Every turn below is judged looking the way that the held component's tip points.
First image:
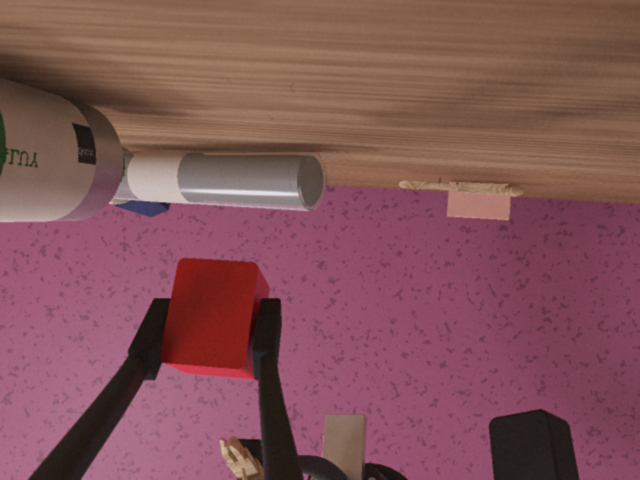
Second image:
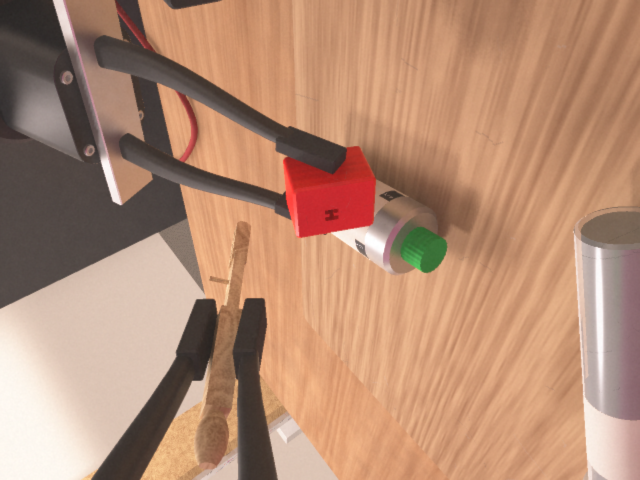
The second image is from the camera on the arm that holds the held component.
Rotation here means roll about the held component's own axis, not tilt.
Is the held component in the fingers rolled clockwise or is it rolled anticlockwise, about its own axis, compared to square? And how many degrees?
clockwise, 21°
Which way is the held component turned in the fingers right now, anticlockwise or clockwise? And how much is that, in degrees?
clockwise, 21°
